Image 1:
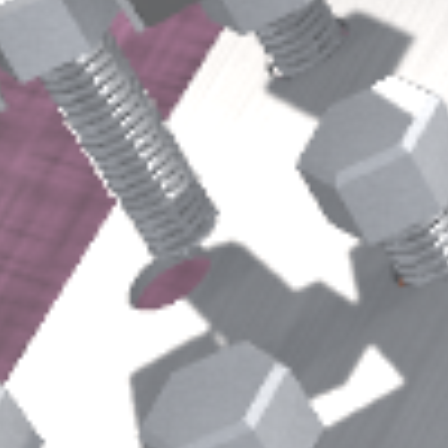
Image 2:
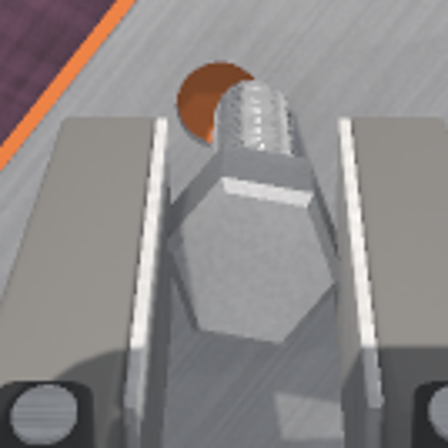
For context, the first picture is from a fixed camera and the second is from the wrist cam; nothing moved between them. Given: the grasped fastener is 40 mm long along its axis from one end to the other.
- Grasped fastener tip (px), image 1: (183, 231)
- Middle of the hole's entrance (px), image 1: (168, 278)
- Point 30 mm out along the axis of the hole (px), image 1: (43, 82)
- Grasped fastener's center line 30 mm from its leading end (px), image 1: (61, 33)
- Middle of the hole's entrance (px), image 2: (219, 105)
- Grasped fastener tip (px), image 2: (253, 116)
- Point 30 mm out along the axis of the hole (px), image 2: (208, 197)
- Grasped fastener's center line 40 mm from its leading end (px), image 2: (253, 267)
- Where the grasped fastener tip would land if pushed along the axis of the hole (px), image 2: (253, 105)
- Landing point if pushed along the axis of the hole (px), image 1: (200, 259)
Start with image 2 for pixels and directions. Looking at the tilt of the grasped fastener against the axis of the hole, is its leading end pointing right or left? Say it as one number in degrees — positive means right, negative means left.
-0.9
